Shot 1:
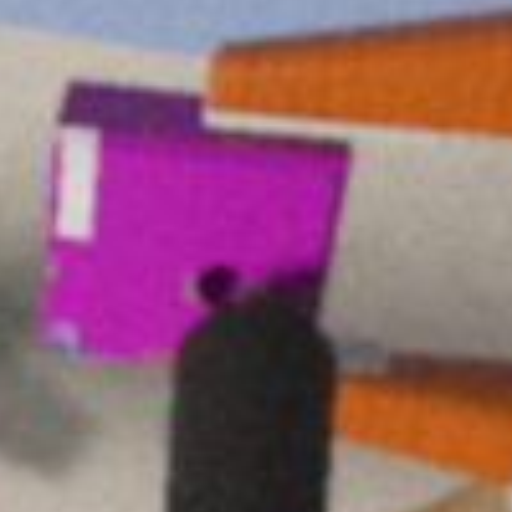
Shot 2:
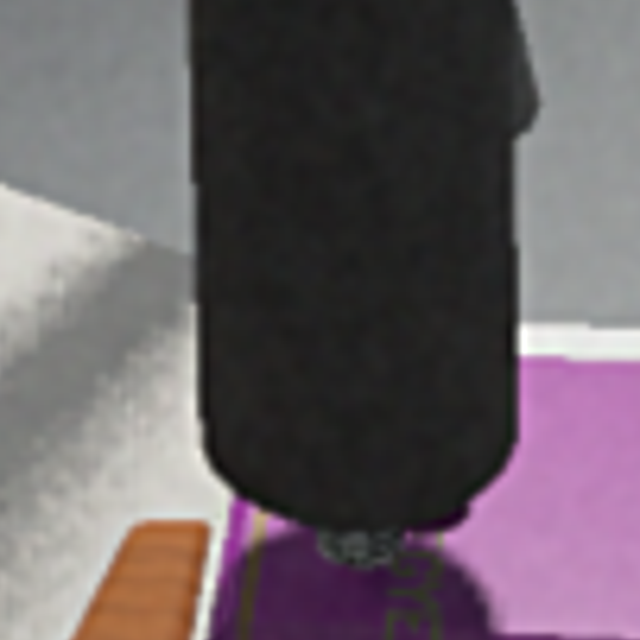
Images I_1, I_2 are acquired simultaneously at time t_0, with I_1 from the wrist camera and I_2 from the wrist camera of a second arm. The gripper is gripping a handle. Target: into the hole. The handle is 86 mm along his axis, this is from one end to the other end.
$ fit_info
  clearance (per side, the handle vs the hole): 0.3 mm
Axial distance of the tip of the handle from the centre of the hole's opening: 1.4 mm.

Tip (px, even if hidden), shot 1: (258, 325)
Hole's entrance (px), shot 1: (220, 287)
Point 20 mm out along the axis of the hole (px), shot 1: (213, 375)
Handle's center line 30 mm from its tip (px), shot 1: (248, 469)
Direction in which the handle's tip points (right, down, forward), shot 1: [0.13, -0.64, 0.76]
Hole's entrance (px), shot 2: (425, 503)
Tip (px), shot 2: (360, 540)
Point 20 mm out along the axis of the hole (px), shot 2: (429, 270)
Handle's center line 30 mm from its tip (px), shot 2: (353, 156)
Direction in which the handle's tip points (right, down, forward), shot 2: [0.04, 0.82, 0.58]
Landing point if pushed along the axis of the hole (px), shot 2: (360, 556)
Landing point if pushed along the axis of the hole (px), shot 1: (258, 319)
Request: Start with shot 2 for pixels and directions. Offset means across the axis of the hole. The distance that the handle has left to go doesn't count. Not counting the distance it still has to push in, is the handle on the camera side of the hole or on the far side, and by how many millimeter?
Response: On the camera side, 5.3 mm.
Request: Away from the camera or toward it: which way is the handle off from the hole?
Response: toward
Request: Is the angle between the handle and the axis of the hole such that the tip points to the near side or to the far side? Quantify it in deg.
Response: Near side, 0.9°
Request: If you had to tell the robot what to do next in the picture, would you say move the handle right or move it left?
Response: I'd say move it right.
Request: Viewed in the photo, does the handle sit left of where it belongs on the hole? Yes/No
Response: Yes
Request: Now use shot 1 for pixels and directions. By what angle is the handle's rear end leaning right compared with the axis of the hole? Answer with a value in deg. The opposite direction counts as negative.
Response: -0.9
